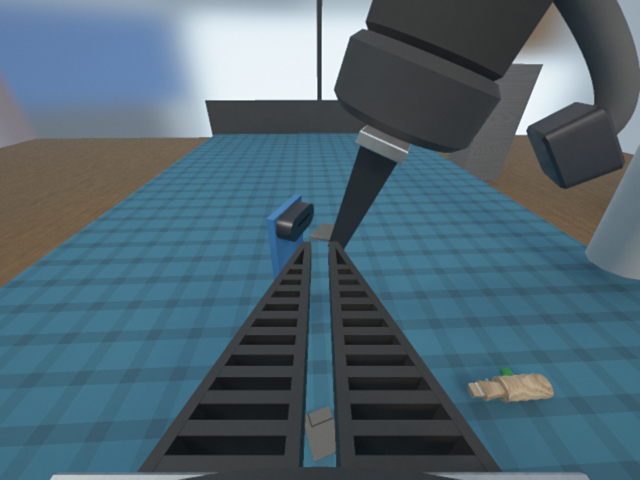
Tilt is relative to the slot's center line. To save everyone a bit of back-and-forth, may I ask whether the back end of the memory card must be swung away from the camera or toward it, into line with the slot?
Away
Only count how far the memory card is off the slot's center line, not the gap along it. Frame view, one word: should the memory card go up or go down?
up
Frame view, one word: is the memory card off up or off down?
down
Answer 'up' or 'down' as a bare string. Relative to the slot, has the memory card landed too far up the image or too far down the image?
down
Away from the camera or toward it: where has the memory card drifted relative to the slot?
Toward it
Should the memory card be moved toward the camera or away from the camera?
away from the camera
